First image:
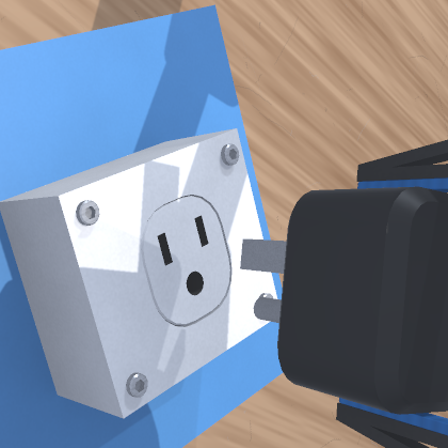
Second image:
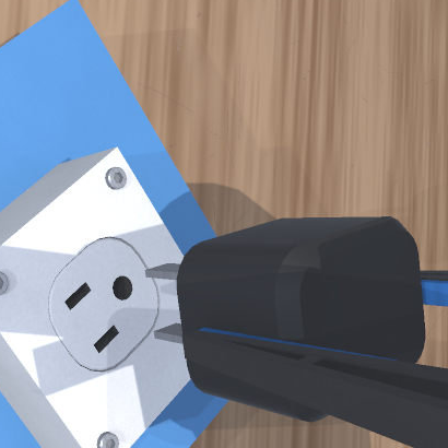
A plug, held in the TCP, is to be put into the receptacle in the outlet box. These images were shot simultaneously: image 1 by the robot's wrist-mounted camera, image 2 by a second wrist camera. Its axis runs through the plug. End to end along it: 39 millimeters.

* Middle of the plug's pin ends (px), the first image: (262, 280)
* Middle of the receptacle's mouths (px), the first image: (189, 260)
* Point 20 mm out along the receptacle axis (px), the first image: (256, 262)
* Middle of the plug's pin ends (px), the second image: (177, 294)
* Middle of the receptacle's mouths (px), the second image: (106, 303)
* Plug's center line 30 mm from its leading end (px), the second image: (311, 310)
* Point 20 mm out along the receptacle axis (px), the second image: (164, 306)
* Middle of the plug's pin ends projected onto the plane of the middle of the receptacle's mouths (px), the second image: (117, 292)
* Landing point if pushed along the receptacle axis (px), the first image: (193, 276)
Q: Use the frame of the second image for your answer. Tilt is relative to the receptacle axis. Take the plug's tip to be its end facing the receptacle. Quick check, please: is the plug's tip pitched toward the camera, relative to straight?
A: Yes
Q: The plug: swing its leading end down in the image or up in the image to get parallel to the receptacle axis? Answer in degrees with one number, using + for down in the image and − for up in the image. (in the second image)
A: 4
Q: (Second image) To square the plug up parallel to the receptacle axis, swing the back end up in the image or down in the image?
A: Up
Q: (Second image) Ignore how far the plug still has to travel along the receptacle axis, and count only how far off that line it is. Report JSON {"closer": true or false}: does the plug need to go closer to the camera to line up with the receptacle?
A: {"closer": true}
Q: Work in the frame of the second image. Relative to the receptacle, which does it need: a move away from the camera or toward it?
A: toward
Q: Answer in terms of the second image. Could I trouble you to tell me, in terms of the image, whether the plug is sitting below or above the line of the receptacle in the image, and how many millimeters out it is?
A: Above, 2.7 mm
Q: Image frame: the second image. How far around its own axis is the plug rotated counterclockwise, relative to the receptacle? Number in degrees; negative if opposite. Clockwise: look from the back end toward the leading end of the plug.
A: -25
